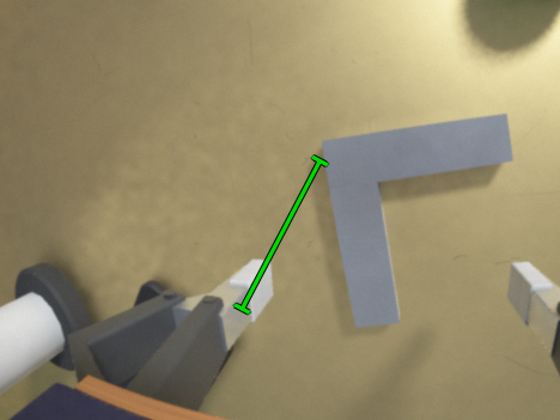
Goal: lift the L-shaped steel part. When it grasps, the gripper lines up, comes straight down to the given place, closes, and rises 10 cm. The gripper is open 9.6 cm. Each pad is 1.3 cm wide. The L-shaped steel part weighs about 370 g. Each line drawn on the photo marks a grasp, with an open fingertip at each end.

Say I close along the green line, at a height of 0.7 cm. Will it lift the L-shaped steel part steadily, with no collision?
No.
